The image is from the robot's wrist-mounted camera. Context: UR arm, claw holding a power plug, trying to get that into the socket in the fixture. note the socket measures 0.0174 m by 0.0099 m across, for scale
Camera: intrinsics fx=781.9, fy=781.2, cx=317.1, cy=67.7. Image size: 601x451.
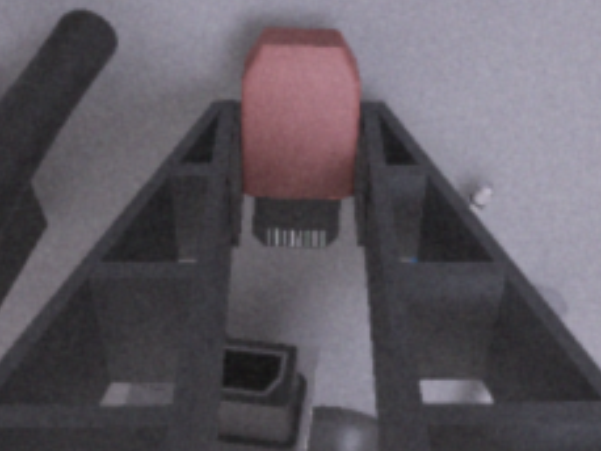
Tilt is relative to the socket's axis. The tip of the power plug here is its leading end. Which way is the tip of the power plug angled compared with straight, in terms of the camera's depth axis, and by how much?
Toward the camera, 12°
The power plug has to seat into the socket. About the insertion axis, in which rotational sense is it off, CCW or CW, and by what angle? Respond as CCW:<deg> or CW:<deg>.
CCW:9
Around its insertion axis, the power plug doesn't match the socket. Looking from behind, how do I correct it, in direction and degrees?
Clockwise by 9°
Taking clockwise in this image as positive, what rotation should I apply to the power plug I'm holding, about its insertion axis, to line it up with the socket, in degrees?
+9°
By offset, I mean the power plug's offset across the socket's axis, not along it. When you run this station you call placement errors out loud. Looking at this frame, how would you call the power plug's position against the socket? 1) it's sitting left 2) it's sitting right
2
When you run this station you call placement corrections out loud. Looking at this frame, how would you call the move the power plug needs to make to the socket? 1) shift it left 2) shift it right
1
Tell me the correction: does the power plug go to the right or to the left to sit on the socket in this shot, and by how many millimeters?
To the left, 13 millimeters
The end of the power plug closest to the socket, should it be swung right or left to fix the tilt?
It should be swung right.
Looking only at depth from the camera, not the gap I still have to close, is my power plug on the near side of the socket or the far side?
It's on the near side.
